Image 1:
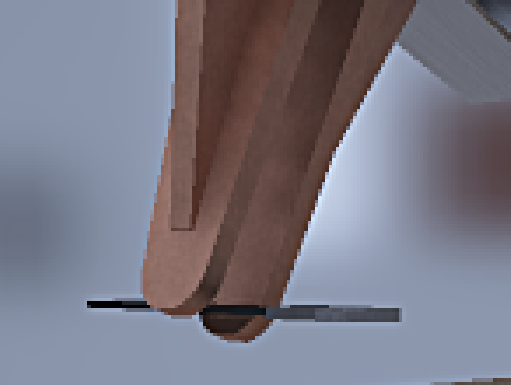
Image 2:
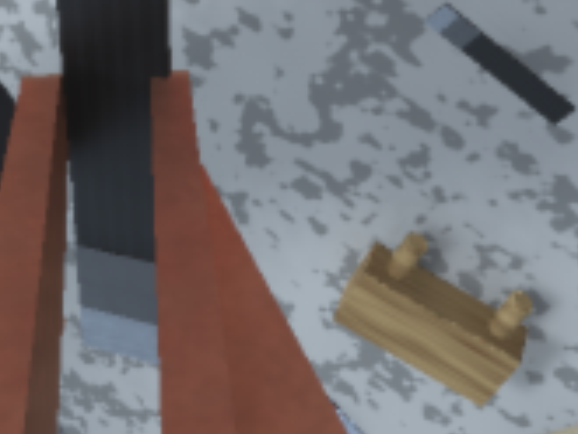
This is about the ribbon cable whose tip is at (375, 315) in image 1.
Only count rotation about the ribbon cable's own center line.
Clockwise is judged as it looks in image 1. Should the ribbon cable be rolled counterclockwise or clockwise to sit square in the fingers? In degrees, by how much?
Clockwise, 19°
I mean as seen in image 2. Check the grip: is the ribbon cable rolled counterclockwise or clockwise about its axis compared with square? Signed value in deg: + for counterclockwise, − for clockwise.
-19
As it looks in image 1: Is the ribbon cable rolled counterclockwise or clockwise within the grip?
Counterclockwise
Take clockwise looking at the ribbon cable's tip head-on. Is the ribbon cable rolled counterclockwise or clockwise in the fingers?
Counterclockwise
